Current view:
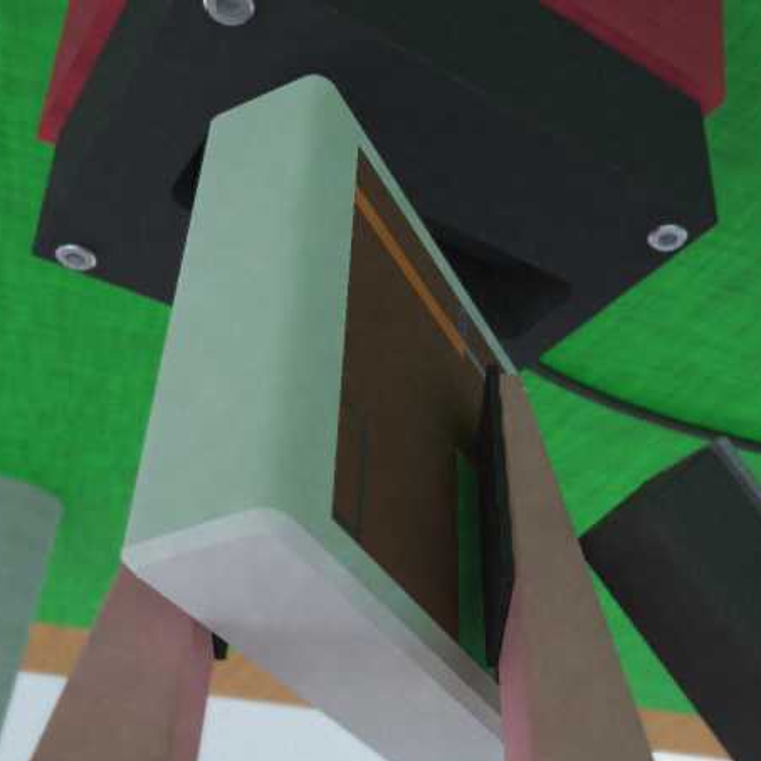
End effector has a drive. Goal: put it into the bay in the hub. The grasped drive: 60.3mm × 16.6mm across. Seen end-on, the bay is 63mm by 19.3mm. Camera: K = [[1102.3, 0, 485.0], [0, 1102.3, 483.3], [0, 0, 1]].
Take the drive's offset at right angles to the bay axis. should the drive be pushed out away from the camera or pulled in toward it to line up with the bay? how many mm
pushed out away from the camera, 14 mm
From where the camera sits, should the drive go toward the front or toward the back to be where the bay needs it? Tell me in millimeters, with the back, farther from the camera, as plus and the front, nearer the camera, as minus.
+14 mm
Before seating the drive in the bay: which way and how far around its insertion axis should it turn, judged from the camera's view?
counterclockwise 30°
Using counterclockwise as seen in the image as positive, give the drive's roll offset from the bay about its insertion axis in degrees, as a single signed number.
-30
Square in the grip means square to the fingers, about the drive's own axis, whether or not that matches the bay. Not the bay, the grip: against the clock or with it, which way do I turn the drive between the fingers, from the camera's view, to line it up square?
with
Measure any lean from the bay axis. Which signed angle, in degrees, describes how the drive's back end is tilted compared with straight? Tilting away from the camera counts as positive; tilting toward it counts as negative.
-9°
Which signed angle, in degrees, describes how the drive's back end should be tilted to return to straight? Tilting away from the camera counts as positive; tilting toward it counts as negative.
+9°
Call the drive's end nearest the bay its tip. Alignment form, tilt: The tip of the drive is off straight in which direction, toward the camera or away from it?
The tip is off straight by 9° away from the camera.
